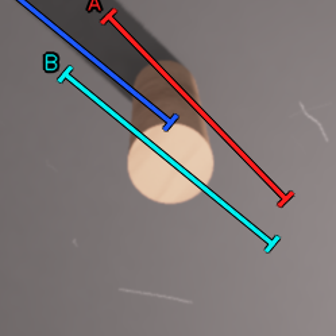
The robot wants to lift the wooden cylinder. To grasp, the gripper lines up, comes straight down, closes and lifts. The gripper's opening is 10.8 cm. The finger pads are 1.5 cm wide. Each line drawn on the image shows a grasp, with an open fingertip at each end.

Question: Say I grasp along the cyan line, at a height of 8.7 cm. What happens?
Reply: It's held firmly, and lifts cleanly.
